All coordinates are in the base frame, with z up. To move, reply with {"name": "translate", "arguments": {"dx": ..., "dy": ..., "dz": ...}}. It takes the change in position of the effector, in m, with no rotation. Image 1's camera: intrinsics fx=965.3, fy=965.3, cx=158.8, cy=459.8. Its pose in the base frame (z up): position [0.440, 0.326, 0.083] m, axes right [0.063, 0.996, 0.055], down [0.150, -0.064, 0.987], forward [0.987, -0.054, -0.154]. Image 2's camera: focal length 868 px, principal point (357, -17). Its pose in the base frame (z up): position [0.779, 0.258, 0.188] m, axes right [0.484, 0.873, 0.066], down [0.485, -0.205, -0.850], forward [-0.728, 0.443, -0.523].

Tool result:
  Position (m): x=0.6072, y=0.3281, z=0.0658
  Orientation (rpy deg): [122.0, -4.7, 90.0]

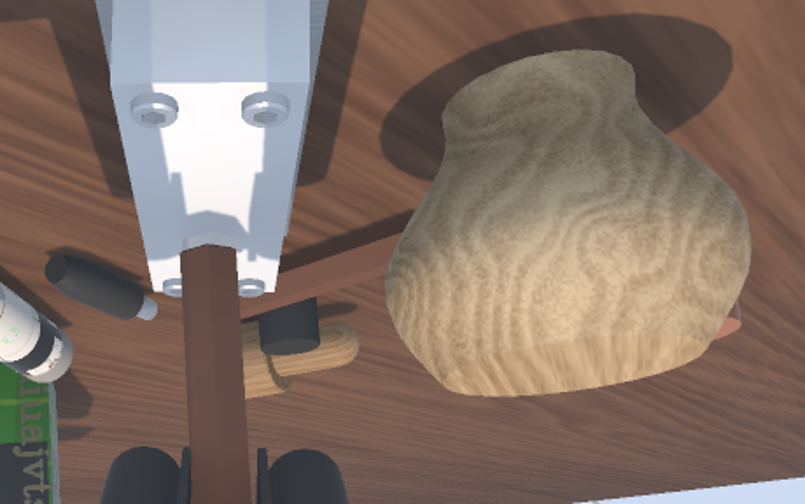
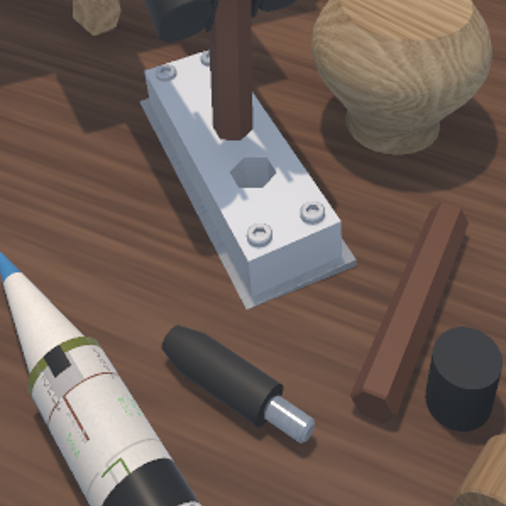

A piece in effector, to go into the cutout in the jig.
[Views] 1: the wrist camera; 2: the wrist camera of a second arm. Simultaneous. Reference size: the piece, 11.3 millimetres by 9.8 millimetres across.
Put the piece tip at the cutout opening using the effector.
{"name": "translate", "arguments": {"dx": 0.0121, "dy": 0.0010, "dz": -0.0062}}
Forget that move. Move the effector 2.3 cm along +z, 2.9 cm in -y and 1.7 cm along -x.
{"name": "translate", "arguments": {"dx": -0.0170, "dy": -0.0290, "dz": 0.0230}}
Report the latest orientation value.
[122.0, -4.7, 90.0]
